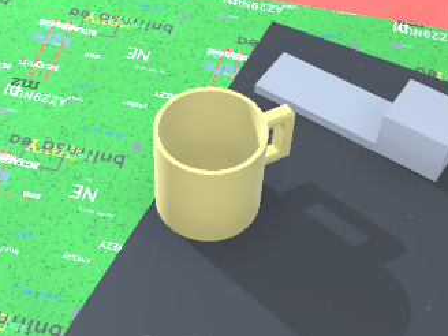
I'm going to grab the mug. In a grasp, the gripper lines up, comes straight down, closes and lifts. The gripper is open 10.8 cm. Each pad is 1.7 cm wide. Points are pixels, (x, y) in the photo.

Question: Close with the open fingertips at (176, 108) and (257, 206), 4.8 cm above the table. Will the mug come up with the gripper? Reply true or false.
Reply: true
